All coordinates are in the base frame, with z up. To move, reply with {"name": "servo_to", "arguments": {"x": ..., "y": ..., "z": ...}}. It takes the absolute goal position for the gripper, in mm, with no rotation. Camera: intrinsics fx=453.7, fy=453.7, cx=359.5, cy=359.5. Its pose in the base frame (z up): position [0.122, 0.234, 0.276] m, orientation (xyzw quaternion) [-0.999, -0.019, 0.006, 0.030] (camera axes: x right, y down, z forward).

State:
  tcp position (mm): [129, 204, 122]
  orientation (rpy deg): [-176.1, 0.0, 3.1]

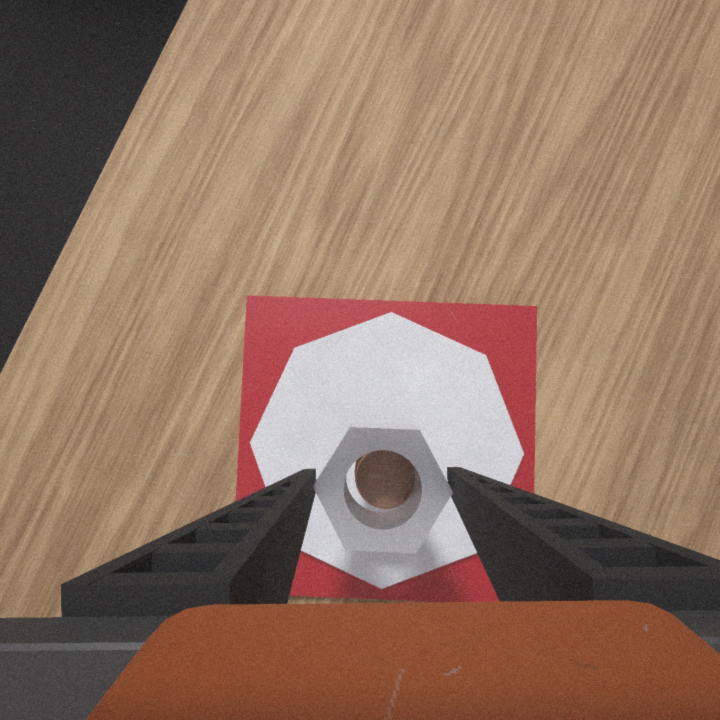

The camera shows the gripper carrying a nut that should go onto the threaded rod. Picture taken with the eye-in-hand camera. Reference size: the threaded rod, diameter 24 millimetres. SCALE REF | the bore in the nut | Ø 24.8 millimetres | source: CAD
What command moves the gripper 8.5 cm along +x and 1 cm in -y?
{"name": "servo_to", "arguments": {"x": 214, "y": 194, "z": 122}}
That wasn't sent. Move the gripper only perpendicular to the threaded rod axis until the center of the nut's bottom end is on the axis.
{"name": "servo_to", "arguments": {"x": 131, "y": 203, "z": 122}}
